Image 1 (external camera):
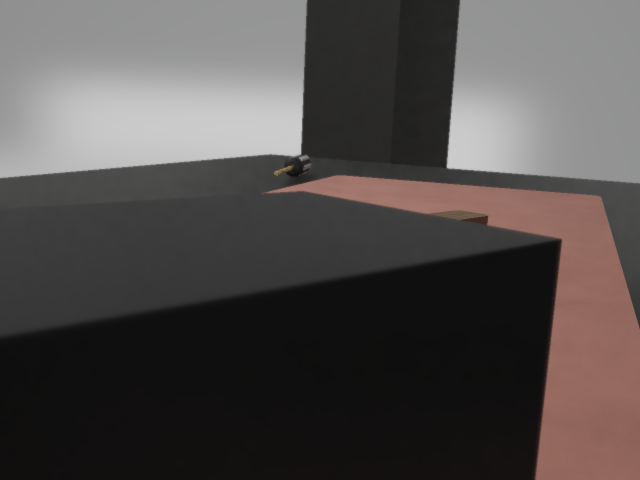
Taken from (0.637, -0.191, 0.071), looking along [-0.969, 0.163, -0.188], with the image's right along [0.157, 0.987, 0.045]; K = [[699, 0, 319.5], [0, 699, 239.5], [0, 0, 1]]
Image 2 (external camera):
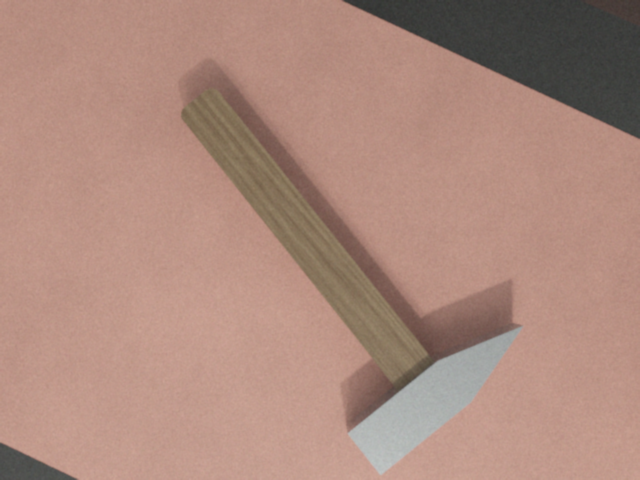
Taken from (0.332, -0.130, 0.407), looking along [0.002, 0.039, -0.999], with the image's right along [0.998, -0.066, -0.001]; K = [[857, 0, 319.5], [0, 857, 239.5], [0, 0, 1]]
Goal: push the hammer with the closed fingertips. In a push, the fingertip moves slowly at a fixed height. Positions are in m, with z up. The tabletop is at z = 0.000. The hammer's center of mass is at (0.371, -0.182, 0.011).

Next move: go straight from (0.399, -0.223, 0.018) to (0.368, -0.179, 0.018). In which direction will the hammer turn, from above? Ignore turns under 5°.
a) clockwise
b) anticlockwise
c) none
c
